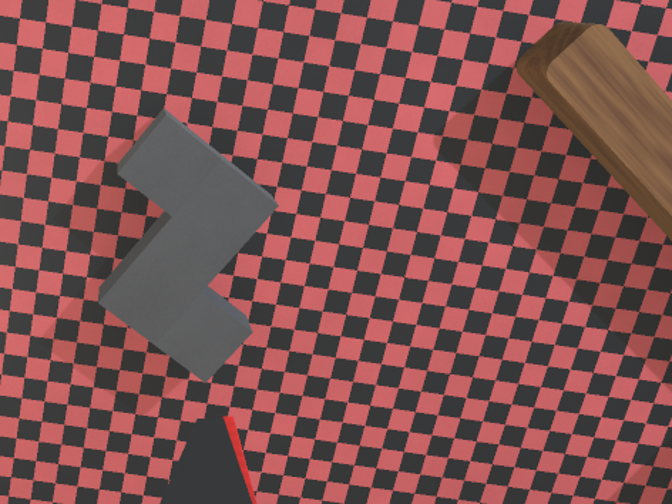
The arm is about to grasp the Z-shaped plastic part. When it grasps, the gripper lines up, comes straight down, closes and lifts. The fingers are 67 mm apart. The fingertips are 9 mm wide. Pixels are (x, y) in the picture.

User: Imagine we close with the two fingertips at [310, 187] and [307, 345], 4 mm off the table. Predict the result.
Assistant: The fingers miss it, and close on air.
